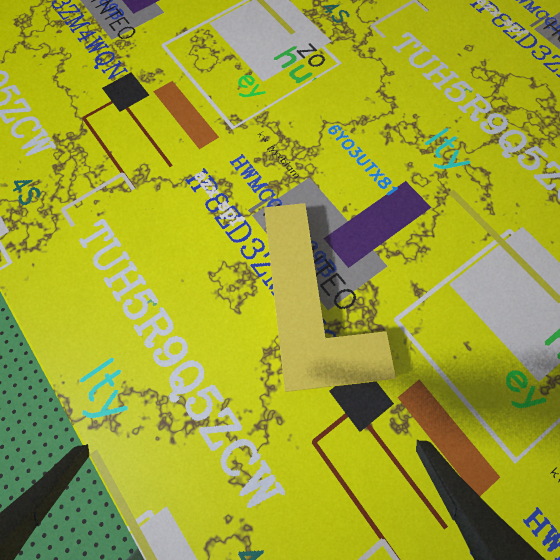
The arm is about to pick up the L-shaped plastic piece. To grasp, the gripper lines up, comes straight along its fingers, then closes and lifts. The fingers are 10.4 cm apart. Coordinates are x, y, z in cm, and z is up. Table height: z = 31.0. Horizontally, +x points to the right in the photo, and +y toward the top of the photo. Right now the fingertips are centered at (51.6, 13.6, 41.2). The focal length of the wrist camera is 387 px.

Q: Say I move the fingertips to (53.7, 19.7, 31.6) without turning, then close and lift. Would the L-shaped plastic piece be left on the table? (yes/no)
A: no

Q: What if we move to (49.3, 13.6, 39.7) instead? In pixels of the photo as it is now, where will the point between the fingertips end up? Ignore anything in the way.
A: (191, 442)
